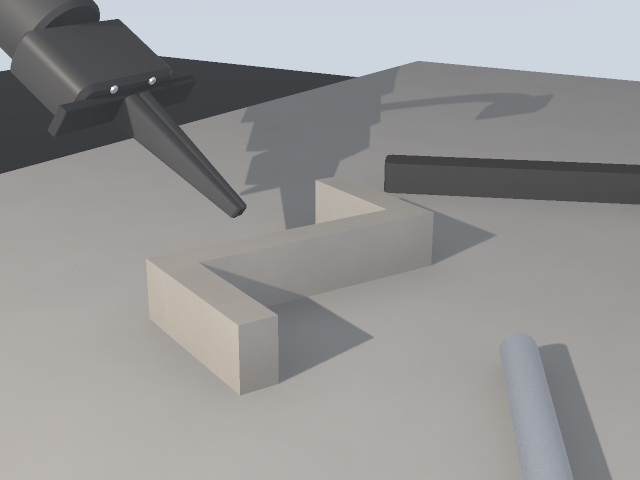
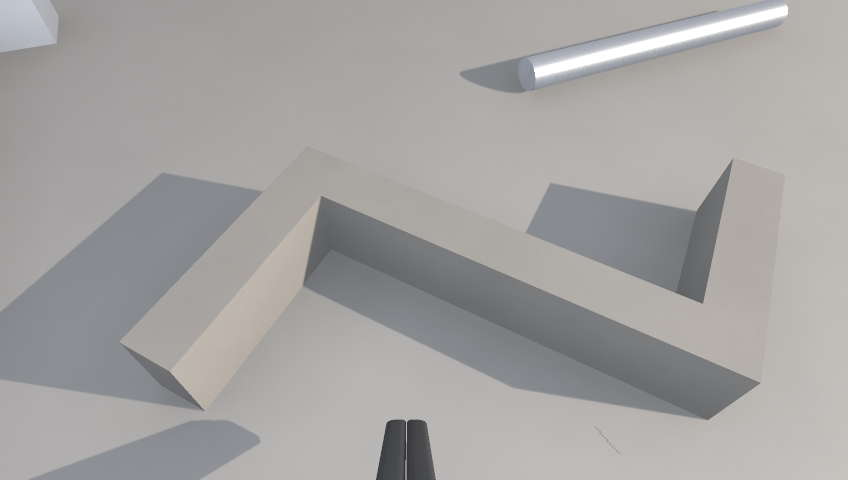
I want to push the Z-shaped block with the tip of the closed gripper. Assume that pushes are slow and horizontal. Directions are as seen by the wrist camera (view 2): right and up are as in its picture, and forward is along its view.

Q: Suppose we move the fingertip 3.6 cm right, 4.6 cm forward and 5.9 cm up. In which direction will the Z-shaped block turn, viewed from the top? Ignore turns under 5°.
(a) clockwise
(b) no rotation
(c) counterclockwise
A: b
